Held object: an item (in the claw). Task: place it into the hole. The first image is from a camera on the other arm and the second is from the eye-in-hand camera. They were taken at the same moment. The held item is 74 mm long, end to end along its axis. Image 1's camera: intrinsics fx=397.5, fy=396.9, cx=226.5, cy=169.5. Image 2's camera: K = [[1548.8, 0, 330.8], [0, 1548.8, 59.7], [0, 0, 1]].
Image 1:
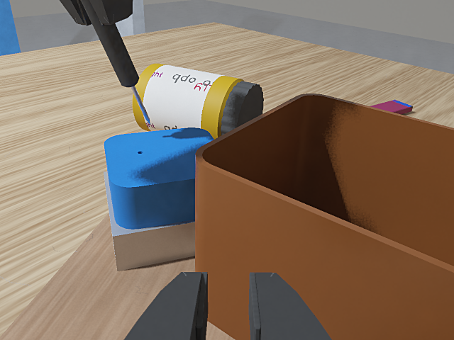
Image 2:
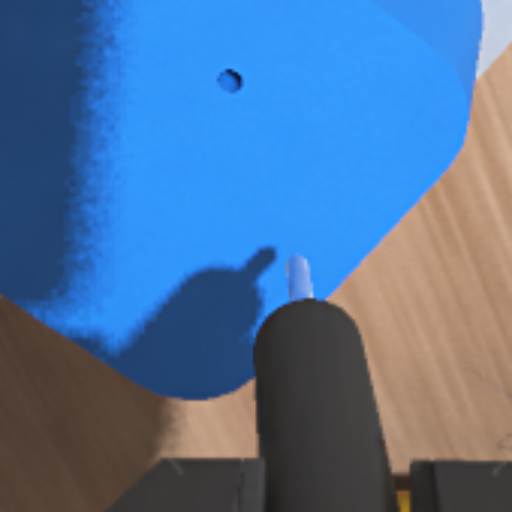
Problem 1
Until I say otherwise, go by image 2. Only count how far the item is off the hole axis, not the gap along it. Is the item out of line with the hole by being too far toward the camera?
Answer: No

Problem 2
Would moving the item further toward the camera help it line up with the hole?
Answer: Yes

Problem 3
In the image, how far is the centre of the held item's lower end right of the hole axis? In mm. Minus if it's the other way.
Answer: +13.2

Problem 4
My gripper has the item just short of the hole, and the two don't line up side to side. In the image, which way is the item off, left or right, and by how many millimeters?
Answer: Right, 13.2 mm

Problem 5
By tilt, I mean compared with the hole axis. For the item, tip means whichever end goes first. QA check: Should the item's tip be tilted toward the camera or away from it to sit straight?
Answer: The tip should be tilted 18° toward the camera.

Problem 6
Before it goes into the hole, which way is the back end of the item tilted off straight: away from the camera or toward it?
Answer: The back end is tilted 18° toward the camera.
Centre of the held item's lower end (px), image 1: (150, 124)
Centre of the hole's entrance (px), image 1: (140, 152)
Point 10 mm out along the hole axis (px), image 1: (139, 135)
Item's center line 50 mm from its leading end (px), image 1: (110, 37)
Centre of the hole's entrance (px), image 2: (230, 81)
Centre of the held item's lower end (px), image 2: (295, 254)
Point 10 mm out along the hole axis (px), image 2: (209, 125)
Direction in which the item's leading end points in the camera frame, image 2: [-0.07, -0.21, 0.98]
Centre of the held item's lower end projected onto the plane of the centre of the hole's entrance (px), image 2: (308, 214)
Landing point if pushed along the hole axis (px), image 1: (150, 137)

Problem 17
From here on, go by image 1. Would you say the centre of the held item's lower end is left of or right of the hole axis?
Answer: Right
